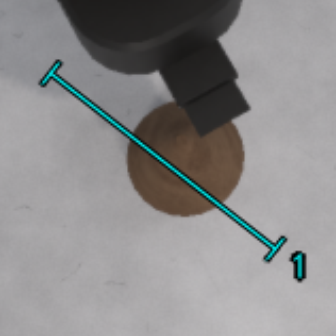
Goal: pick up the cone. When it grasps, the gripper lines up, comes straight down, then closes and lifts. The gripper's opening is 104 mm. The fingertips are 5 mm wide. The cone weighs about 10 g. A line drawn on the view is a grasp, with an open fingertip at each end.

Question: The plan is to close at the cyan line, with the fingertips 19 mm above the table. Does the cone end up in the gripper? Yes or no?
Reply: No
